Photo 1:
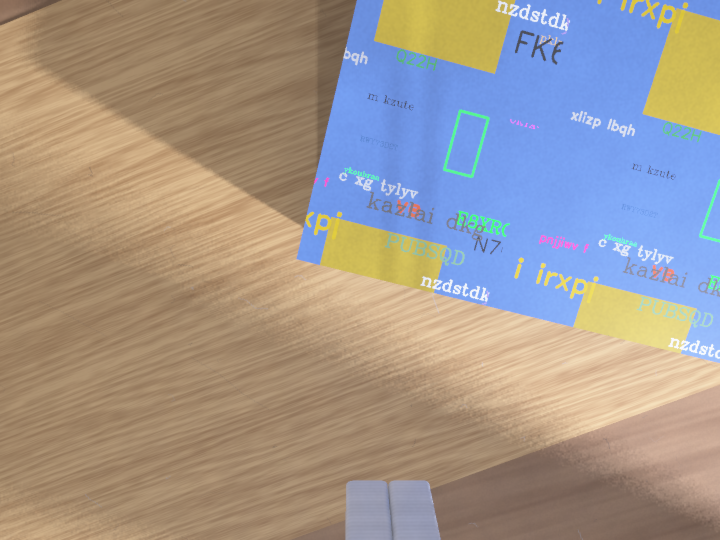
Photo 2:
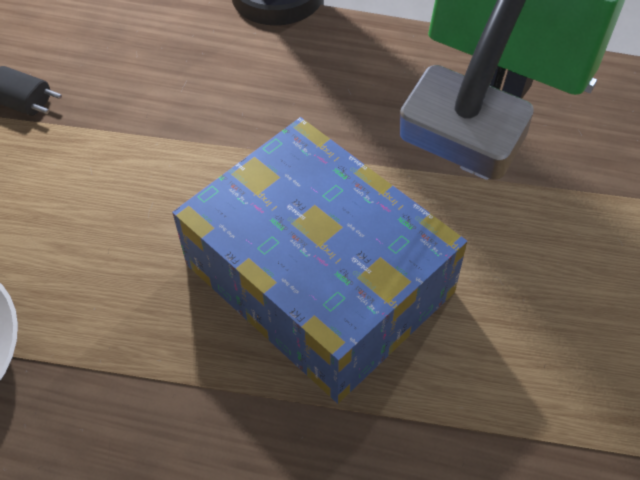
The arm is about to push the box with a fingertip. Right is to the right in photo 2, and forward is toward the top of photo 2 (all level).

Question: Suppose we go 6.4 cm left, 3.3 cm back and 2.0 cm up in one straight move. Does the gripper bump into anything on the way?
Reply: No.
